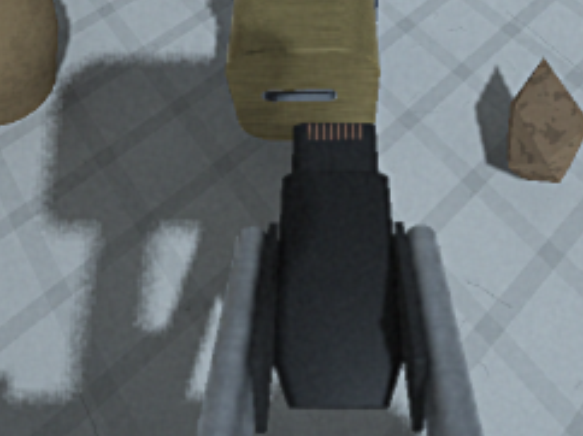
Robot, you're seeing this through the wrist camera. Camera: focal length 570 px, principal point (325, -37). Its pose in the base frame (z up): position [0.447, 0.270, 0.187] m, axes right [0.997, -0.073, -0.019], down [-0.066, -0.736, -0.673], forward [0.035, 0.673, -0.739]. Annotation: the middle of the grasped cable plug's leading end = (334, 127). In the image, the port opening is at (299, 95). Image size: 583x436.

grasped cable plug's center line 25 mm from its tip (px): (336, 245)
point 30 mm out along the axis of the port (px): (296, 214)
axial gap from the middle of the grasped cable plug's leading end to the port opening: 15 mm
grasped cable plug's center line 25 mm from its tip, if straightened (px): (337, 245)
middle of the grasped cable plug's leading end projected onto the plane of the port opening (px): (333, 69)

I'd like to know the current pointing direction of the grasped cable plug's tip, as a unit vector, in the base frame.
[0.07, 1.00, 0.01]

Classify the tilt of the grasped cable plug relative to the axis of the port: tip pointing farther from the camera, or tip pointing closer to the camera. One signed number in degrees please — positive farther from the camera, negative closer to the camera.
-0.5

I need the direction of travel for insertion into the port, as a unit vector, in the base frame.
[0.06, 1.00, 0.00]

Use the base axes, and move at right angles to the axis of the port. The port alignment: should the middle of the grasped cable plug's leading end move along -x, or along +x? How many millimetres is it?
9 mm -x

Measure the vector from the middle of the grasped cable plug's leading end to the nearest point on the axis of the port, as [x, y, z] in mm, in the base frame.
[-8.8, 0.6, -12.3]

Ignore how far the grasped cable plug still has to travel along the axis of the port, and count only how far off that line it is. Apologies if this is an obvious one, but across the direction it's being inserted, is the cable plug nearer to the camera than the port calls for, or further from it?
nearer
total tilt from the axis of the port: 0.6 degrees
